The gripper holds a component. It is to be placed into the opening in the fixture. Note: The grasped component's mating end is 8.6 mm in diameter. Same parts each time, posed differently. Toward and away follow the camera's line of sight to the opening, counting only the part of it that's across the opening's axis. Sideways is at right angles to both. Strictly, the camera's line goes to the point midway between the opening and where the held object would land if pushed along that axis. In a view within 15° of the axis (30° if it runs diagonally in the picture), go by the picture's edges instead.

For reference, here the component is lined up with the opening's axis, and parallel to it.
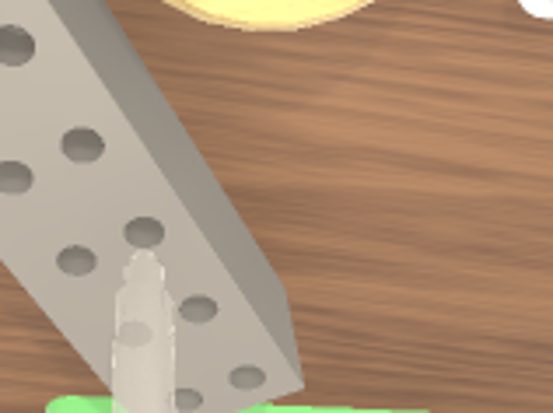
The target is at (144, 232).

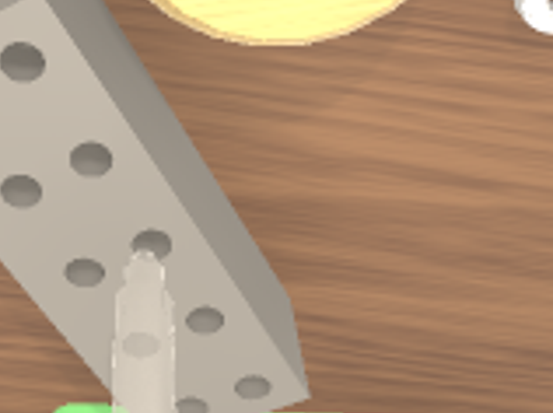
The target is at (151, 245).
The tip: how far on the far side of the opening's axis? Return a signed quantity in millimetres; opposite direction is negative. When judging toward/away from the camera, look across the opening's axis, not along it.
-4

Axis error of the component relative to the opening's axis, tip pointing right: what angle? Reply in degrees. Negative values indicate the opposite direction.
0

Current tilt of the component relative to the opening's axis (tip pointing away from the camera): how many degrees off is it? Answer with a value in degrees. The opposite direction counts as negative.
0

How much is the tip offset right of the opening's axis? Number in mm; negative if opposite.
-2

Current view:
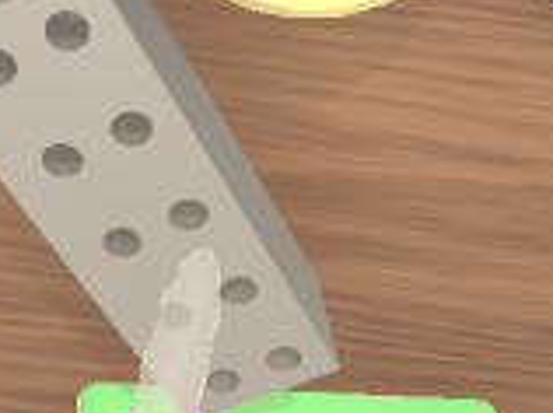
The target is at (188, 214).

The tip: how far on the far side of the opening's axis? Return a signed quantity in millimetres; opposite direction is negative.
-2

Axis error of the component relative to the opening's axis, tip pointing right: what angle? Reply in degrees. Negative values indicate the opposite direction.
14

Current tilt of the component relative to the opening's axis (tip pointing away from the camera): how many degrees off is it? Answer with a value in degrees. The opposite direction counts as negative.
-2

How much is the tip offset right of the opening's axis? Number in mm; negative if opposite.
3

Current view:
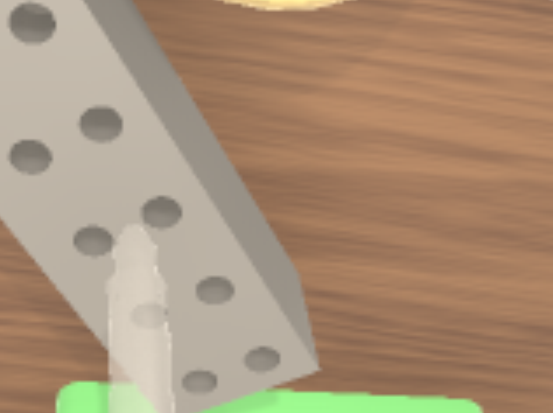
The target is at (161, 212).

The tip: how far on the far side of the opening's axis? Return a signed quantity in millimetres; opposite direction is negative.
-5

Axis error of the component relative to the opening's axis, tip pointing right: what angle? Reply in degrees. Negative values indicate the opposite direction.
-3

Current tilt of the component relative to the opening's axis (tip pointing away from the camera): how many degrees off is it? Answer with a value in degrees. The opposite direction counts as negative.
-11

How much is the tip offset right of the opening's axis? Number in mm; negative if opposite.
-6

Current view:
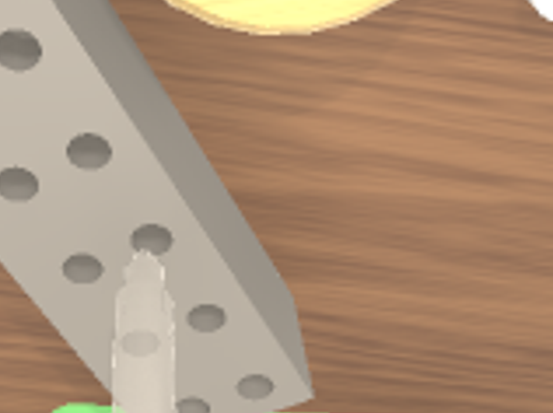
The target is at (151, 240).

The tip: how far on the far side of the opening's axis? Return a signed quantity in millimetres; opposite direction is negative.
1

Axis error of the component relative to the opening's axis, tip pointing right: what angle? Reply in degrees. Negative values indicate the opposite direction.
0

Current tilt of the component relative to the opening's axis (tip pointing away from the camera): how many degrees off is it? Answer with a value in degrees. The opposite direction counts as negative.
0

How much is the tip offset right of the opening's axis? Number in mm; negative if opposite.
-2

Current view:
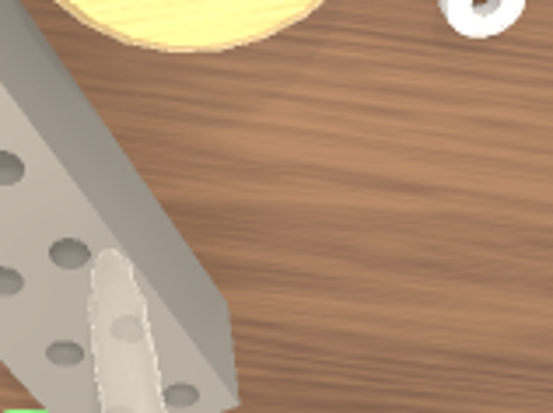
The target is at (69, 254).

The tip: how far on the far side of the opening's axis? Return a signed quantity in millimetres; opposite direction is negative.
-5

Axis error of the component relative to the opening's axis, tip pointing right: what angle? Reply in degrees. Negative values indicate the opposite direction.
-8

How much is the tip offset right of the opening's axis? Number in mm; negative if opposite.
9

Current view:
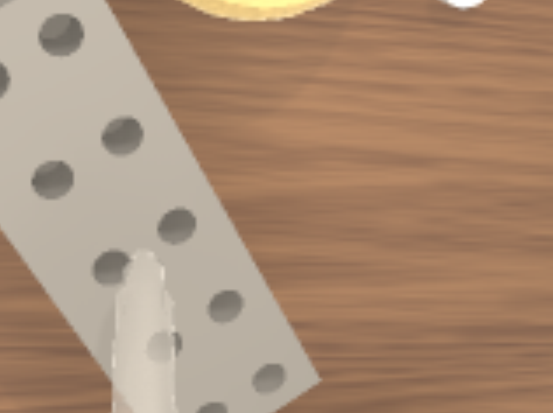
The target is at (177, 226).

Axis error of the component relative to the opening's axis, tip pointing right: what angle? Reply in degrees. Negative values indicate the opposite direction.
20

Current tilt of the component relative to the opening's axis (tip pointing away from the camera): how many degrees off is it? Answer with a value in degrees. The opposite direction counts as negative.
-3

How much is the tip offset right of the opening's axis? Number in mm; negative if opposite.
-10

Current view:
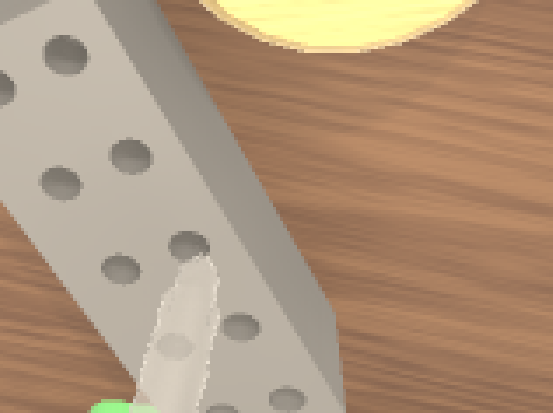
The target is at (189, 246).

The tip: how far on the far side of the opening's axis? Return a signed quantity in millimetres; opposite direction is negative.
-3

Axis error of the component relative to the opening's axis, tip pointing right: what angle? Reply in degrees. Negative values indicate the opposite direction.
7

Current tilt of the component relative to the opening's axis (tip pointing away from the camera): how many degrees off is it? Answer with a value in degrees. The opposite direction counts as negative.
0

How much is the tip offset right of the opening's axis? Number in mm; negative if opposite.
3
